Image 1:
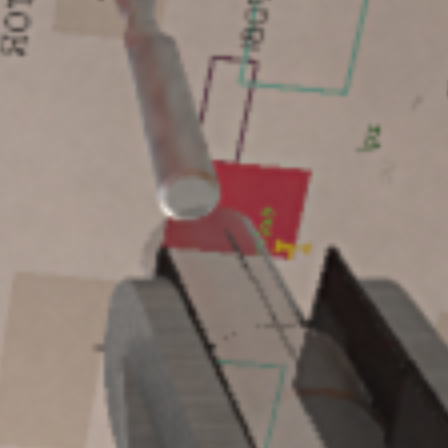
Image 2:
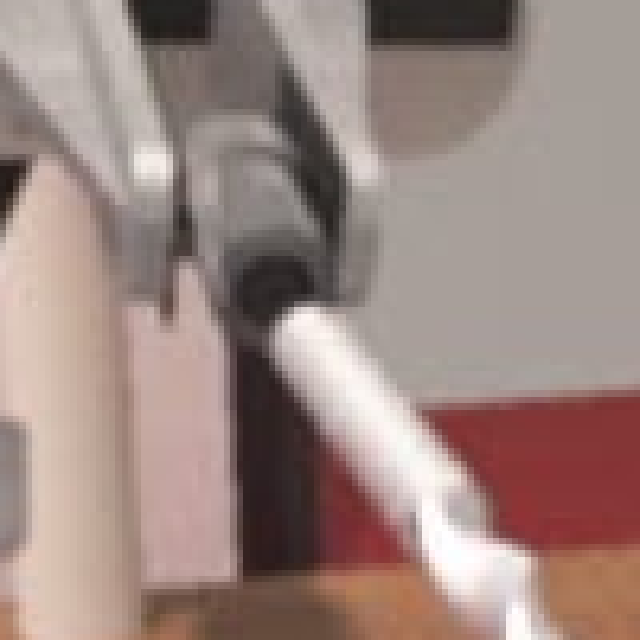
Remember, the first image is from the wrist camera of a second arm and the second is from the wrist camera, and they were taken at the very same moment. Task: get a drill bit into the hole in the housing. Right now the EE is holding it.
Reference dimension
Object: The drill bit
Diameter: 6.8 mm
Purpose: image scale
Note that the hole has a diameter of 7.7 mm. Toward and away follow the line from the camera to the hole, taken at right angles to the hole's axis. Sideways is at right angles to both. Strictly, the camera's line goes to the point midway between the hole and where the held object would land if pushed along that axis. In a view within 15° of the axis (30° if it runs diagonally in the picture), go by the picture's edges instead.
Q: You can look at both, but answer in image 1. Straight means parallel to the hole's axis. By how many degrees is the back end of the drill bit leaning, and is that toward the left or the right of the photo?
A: 6.2°, toward the right.

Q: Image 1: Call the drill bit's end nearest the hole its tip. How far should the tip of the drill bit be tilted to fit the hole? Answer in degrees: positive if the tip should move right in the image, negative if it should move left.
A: +6.2°
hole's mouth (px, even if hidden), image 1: [200, 255]
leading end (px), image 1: [189, 197]
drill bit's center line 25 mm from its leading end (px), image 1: [163, 97]
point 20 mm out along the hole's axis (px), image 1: [155, 161]
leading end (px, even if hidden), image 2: [306, 340]
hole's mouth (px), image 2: [273, 289]
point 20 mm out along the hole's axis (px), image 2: [308, 373]
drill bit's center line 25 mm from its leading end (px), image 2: [395, 458]
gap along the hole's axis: 10 mm
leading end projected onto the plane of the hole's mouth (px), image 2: [287, 298]
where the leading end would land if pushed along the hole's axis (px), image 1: [215, 248]
